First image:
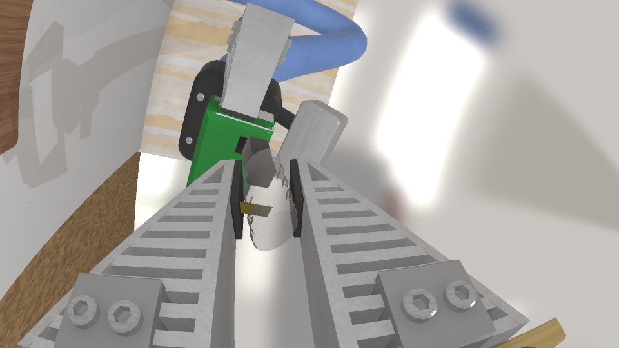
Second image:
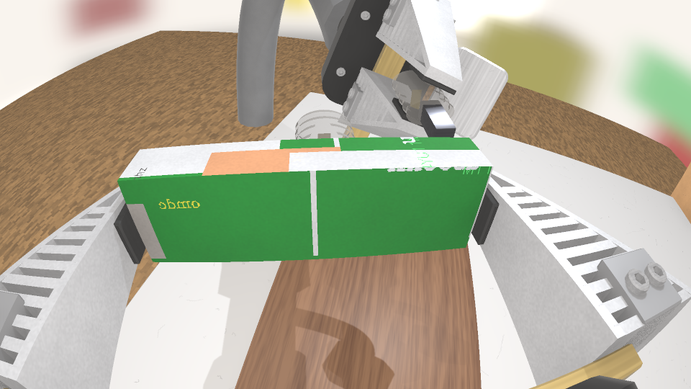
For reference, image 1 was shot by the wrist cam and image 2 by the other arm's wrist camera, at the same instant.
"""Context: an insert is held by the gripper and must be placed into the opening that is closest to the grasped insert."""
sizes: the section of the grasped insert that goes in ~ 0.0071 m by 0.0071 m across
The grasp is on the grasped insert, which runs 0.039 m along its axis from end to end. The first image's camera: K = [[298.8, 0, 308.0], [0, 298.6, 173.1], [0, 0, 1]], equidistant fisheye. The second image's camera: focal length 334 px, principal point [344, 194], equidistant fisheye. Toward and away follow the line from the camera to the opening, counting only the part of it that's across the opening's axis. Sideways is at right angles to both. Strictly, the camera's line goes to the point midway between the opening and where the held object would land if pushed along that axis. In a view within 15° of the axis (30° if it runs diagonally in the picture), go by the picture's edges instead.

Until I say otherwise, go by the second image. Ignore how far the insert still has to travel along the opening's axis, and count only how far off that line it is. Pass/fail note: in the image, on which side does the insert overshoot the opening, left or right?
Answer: Right
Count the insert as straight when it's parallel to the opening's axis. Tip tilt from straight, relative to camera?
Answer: 8° away from the camera.
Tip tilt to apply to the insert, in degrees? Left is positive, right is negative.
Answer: -6°
